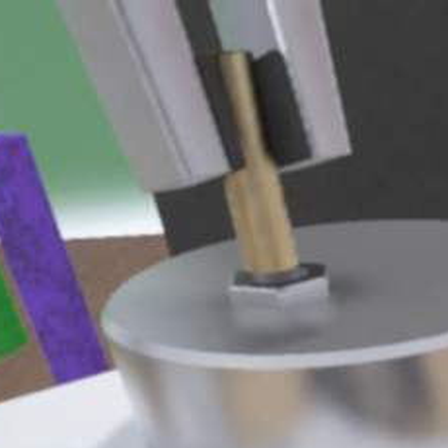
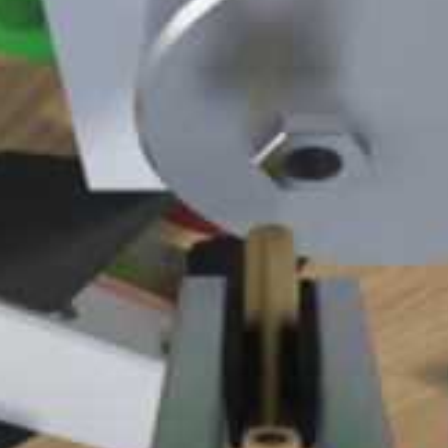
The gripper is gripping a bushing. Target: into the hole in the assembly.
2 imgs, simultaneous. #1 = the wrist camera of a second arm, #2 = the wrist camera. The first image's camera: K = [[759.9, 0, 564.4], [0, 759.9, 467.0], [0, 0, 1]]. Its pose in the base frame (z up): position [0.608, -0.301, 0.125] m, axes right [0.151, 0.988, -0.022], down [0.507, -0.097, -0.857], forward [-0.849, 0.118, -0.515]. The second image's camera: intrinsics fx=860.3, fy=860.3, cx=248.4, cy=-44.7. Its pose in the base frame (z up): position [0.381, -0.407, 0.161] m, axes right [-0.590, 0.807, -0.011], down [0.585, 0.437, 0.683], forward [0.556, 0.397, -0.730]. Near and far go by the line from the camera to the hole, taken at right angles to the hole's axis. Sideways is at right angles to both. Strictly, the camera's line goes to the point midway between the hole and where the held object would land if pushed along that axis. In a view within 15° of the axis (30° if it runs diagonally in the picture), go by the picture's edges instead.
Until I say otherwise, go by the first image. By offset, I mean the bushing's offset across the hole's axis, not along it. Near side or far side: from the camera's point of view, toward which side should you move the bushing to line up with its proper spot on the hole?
Far side
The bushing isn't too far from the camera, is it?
No, it isn't.
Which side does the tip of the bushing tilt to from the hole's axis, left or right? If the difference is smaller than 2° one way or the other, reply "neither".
neither
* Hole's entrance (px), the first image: (278, 274)
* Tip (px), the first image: (272, 265)
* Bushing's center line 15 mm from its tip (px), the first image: (248, 165)
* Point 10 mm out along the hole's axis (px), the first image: (266, 216)
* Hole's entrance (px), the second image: (312, 164)
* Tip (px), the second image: (270, 237)
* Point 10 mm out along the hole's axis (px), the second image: (315, 222)
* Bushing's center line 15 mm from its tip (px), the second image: (270, 329)
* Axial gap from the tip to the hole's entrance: 5.4 mm
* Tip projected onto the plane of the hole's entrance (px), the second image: (270, 207)
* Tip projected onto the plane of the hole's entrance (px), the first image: (279, 298)
